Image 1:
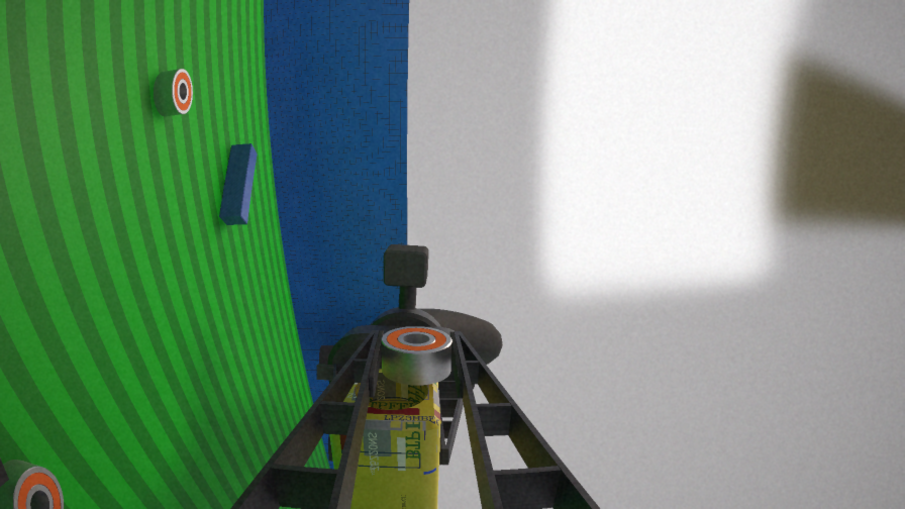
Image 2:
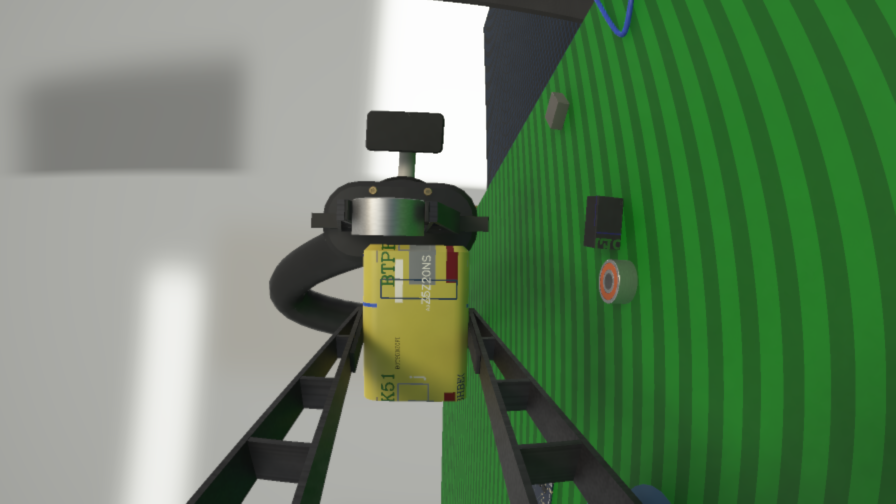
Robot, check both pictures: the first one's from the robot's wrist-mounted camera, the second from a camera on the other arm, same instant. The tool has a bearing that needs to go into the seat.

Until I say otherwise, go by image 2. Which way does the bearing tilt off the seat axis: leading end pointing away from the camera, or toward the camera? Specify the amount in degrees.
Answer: 3 degrees away

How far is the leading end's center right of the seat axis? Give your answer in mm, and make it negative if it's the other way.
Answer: -9.2

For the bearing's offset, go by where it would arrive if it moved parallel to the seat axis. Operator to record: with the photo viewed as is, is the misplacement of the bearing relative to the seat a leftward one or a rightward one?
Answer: Leftward

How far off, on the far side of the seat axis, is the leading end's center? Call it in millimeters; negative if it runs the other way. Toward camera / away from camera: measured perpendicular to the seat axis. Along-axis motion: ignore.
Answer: -9.1
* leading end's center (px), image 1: [416, 369]
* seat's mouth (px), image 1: [391, 389]
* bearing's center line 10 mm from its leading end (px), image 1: [416, 344]
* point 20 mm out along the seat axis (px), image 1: [390, 339]
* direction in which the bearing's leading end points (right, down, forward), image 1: [-0.03, 0.98, 0.20]
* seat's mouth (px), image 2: [412, 246]
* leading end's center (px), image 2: [387, 235]
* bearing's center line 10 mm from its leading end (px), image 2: [388, 207]
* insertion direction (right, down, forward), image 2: [-0.02, 1.00, -0.01]
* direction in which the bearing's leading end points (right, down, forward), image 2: [-0.02, 1.00, 0.03]
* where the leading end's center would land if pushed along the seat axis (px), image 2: [387, 245]
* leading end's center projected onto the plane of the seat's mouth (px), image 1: [416, 377]
